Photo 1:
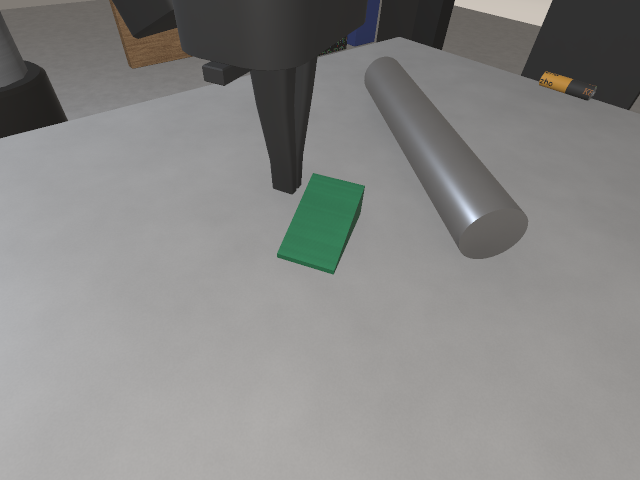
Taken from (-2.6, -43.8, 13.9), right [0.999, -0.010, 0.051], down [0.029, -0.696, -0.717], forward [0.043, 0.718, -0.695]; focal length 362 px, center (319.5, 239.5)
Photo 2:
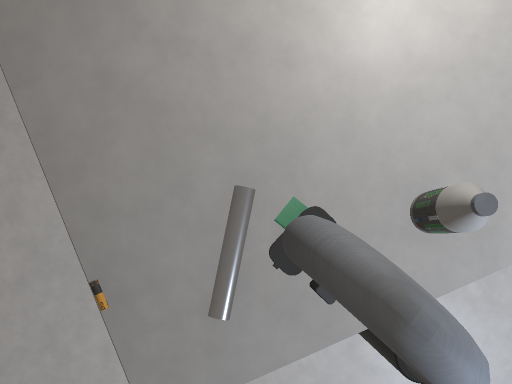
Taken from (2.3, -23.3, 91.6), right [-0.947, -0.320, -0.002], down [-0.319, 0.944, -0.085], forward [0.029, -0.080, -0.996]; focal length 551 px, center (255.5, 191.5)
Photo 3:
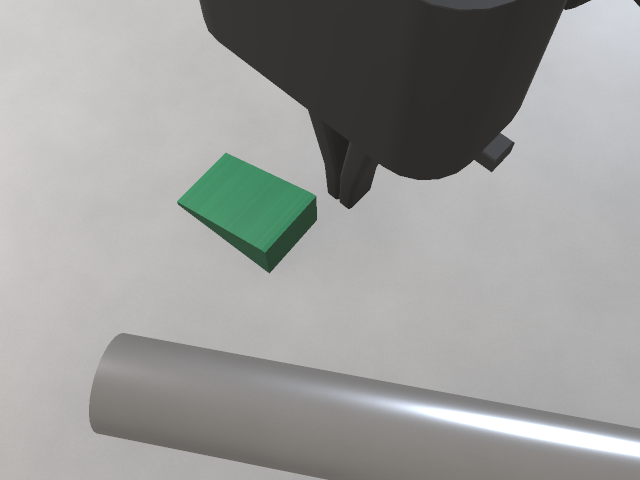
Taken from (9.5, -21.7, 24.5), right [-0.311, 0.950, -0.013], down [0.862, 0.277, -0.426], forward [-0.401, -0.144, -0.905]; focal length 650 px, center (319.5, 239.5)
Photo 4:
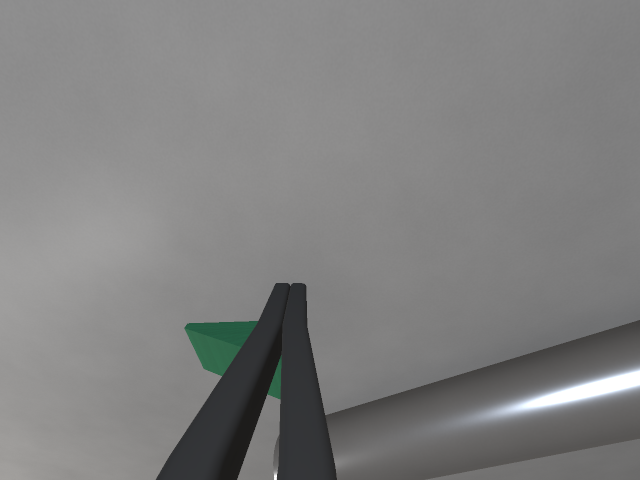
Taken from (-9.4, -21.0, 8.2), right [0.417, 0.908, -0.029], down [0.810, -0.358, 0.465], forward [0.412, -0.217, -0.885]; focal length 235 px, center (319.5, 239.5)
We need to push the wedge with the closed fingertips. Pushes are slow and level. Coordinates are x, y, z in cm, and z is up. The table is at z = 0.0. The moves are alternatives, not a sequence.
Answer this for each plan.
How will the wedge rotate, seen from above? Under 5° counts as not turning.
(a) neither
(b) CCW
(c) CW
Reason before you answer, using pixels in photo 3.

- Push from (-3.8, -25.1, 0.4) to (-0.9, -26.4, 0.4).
Center of mass: (256, 212)
Path: (349, 189) to (297, 239)
Looking along the push, its line passes 2.0 cm left of the center of mass.
Pushing on the left turns it clockwise.
Answer: c

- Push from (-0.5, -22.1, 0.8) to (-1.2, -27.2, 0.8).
Center of mass: (256, 212)
Path: (399, 274) to (283, 223)
The line of the push goes through the center of mass.
That leaves almost no lever to turn it.
Answer: a
